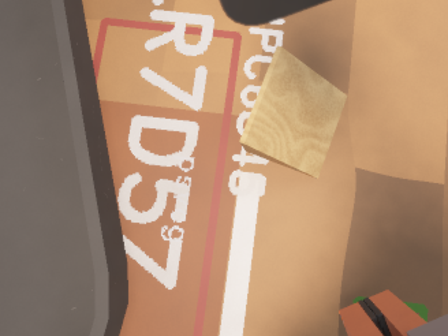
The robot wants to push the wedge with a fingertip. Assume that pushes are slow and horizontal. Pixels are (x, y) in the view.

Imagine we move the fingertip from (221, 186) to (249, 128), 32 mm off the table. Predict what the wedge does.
It slides, and turns clockwise by about 20° (seen from above).
